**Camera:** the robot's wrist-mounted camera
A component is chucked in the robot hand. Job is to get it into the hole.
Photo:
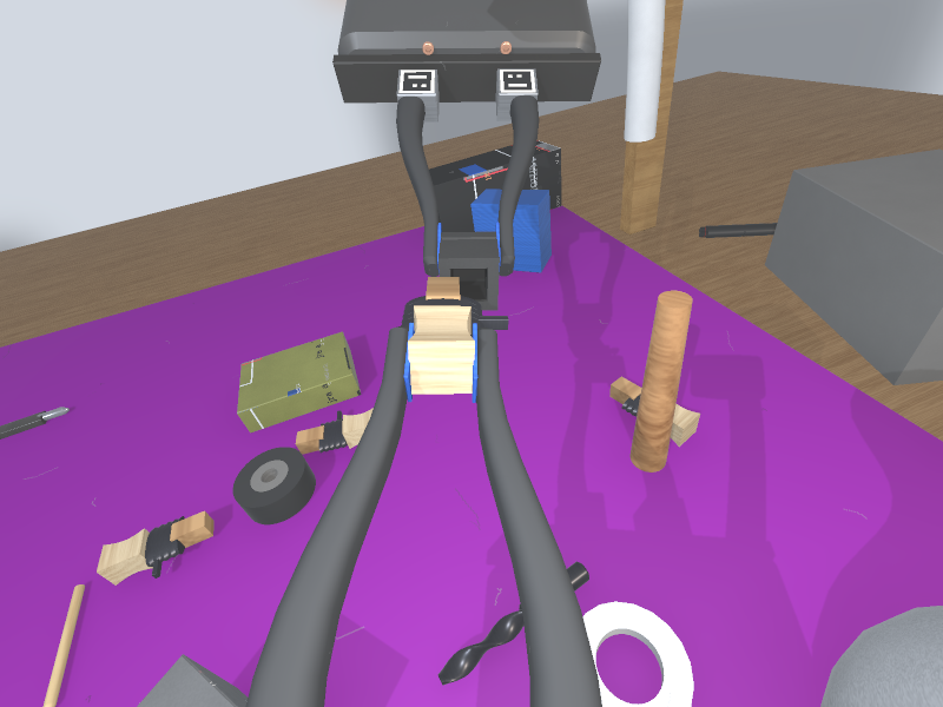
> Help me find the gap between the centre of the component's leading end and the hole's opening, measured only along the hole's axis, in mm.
1.0 mm
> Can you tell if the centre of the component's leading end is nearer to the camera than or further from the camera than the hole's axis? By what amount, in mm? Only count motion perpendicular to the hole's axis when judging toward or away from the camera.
further, 2.0 mm
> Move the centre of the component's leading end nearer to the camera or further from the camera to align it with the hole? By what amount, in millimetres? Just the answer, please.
nearer, 2.0 mm
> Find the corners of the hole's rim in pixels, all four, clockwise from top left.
(451, 269), (486, 269), (486, 300), (452, 300)
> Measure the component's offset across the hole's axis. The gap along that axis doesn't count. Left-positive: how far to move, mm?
-8.6 mm
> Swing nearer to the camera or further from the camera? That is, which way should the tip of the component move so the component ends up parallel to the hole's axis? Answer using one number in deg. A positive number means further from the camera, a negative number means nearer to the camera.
-7.7
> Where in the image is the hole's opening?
(469, 285)
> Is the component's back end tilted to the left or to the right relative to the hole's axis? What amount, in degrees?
right, 1.7 degrees
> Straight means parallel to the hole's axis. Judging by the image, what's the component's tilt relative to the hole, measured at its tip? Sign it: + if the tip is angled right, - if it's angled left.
-1.7°
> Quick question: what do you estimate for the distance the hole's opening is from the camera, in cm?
15.5 cm
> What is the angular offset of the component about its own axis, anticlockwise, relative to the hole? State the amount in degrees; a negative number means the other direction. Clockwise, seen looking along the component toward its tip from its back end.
-1.7
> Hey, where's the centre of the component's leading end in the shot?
(443, 290)
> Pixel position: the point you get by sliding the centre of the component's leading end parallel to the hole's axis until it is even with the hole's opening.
(443, 289)
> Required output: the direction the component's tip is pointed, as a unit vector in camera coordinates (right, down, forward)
[-0.05, -0.50, 0.87]
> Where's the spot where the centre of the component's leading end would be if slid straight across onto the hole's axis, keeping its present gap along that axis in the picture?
(469, 286)
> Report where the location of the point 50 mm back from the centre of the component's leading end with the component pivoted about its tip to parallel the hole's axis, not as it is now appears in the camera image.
(435, 388)
